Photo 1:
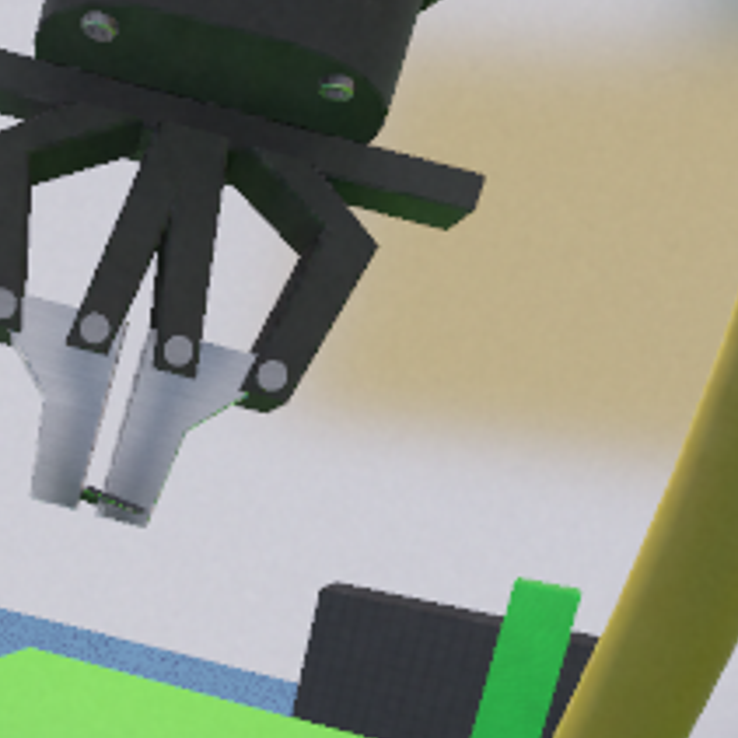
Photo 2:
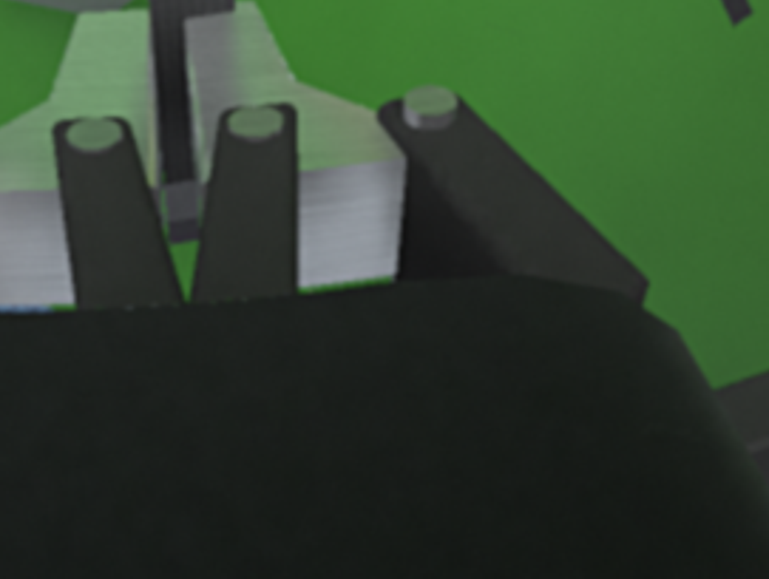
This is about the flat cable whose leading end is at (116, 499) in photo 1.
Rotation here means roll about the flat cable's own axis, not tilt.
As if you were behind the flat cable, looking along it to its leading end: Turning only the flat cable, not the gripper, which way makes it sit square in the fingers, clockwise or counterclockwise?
clockwise
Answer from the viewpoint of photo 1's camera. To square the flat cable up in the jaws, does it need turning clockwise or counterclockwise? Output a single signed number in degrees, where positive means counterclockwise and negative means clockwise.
8
